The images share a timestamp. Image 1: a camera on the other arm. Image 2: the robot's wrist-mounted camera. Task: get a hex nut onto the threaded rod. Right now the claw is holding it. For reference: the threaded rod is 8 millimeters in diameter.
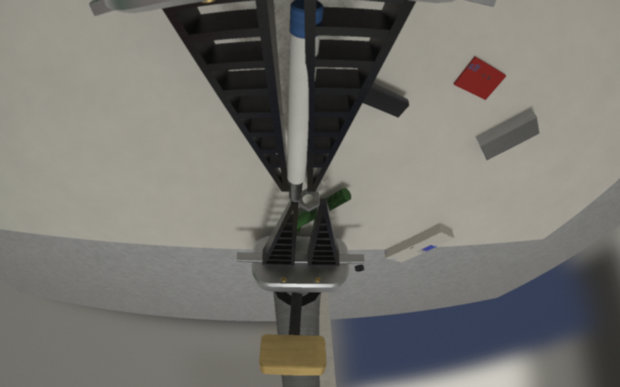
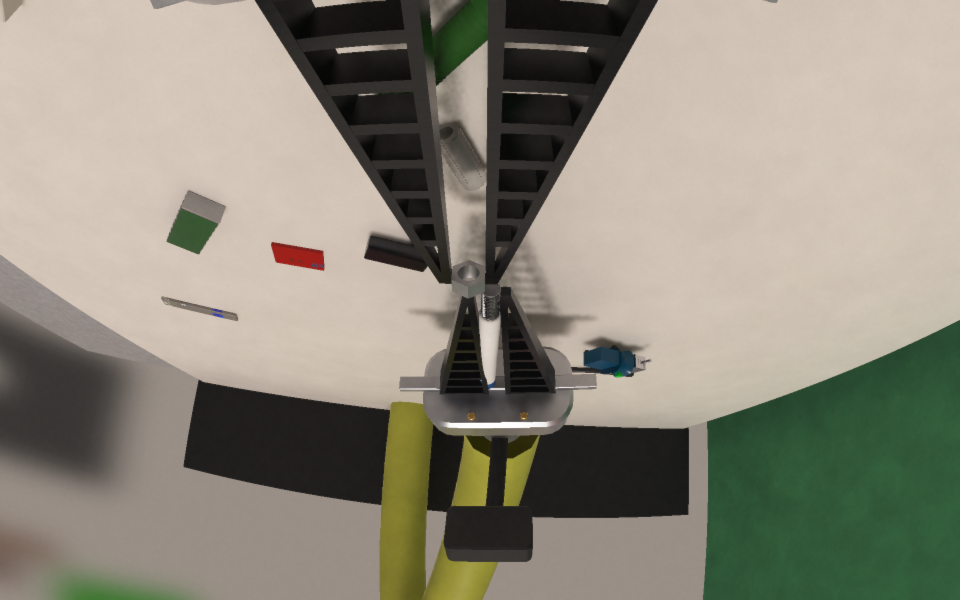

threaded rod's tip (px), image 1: [295, 196]
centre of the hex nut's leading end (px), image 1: [309, 198]
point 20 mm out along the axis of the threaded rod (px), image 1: [294, 210]
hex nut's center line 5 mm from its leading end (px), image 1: [308, 199]
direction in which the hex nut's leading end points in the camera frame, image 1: [0.05, -0.24, -0.97]
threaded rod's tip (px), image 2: [491, 288]
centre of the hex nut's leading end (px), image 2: [469, 285]
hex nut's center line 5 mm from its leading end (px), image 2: [468, 276]
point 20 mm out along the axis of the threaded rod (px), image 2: [491, 261]
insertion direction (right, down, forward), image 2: [0.00, 0.46, 0.89]
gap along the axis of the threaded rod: 2.0 mm
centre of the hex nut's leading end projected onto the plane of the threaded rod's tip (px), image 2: [469, 287]
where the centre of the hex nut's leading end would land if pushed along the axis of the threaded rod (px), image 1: [309, 196]
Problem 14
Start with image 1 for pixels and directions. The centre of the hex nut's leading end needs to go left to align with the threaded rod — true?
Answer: yes
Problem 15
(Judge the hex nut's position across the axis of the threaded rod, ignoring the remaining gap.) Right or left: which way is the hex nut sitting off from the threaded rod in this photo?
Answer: right
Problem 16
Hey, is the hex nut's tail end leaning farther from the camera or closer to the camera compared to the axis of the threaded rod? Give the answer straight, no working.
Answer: farther
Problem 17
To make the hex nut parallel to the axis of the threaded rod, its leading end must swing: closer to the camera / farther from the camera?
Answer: farther
